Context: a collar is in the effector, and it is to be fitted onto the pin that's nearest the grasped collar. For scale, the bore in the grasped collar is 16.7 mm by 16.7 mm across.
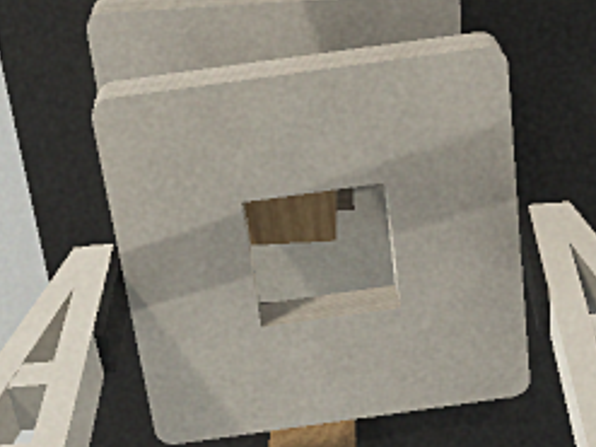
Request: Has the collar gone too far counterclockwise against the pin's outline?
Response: Yes
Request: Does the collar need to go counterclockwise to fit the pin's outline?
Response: No
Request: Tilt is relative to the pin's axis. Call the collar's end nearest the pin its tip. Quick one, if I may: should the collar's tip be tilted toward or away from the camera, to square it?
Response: Toward
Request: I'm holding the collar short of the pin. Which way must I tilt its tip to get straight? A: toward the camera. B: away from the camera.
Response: A
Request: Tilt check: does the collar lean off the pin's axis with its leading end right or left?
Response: Left
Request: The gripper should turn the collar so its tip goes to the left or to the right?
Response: So the tip goes to the right.
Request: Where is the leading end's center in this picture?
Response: (319, 234)
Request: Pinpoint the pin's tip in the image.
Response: (285, 203)
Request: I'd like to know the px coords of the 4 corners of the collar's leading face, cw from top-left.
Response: (93, 83), (497, 28), (521, 369), (160, 420)
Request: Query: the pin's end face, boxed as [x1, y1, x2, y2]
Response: [231, 160, 337, 246]
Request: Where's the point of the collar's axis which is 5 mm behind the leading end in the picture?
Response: (322, 255)
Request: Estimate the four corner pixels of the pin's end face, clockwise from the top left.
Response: (231, 165), (330, 160), (337, 240), (241, 246)
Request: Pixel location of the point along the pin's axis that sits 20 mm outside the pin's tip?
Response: (280, 307)
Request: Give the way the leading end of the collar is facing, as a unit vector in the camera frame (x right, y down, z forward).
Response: [-0.07, -0.36, 0.93]
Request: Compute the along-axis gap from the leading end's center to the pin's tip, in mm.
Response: 6.3 mm
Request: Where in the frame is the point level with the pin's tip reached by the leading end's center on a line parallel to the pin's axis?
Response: (319, 204)
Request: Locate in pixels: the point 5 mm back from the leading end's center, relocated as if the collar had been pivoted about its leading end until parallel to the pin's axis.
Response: (319, 260)
